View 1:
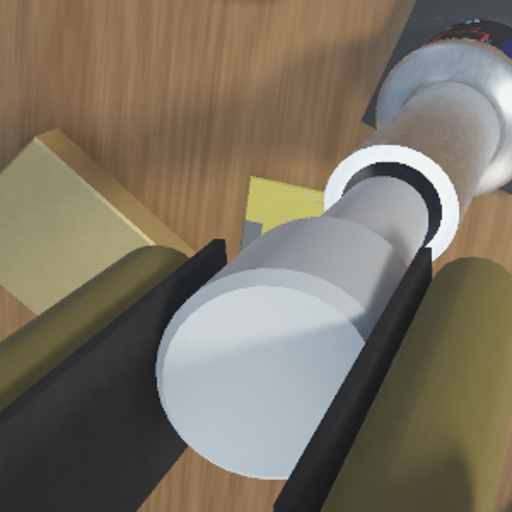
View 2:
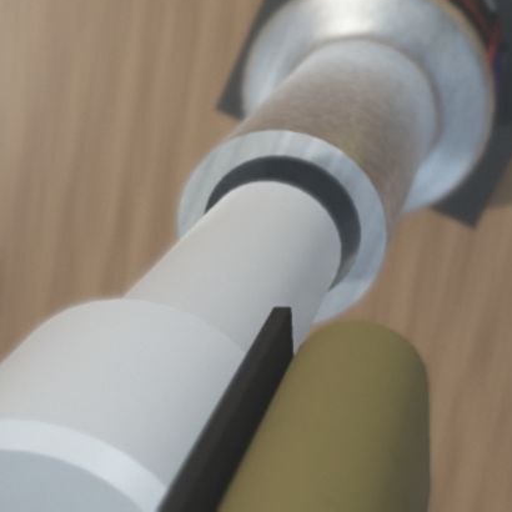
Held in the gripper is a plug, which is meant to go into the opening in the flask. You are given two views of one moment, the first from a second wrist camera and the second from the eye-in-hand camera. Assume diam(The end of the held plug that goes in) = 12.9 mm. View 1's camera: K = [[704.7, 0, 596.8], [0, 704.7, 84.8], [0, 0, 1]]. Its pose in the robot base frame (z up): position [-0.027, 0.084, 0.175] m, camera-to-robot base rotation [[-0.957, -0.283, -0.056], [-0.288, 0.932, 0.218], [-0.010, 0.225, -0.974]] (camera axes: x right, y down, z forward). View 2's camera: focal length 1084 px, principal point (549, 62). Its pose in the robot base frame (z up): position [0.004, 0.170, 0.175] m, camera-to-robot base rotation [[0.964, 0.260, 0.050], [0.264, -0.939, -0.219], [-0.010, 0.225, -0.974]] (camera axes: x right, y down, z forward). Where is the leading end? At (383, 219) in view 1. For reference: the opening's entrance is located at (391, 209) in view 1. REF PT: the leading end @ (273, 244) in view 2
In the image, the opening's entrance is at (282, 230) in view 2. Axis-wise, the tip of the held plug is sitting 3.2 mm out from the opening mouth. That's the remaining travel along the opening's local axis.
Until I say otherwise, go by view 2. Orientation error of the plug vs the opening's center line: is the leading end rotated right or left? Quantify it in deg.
right, 4°

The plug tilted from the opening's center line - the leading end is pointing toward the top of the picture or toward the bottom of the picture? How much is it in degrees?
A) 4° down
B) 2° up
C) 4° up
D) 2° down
C

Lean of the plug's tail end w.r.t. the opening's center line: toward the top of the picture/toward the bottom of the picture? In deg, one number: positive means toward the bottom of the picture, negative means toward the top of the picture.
+4

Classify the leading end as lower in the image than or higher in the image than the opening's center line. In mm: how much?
0.0 mm
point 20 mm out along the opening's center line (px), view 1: (336, 283)
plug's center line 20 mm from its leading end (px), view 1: (338, 285)
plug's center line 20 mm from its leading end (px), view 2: (176, 381)
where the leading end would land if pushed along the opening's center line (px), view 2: (282, 230)
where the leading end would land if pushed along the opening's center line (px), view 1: (390, 209)
